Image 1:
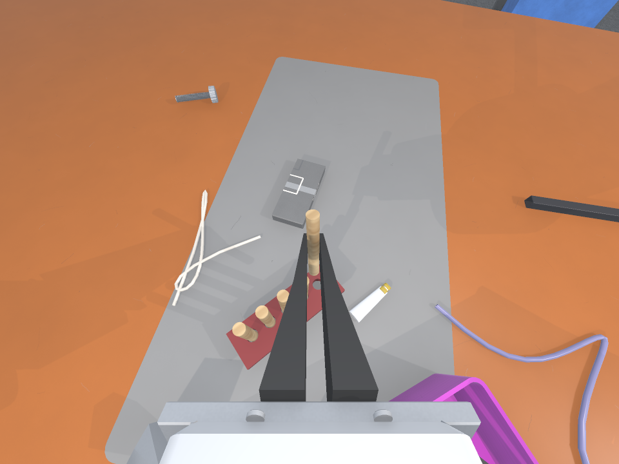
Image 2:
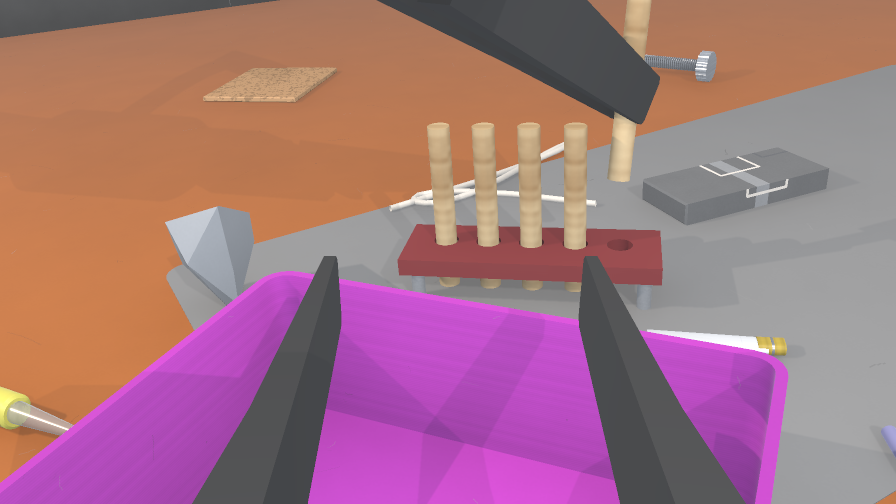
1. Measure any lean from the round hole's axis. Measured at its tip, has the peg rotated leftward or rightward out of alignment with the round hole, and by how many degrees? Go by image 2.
Leftward, 5°
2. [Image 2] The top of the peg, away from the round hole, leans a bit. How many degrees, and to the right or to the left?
5° to the right
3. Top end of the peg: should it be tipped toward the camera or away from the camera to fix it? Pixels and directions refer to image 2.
toward
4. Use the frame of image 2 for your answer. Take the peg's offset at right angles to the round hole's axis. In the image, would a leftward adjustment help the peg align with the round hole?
No
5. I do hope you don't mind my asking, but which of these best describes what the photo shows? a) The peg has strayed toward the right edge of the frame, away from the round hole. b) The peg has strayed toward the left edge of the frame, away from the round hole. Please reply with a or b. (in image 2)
b
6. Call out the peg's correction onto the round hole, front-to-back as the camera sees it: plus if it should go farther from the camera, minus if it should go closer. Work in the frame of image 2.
-5.7 mm
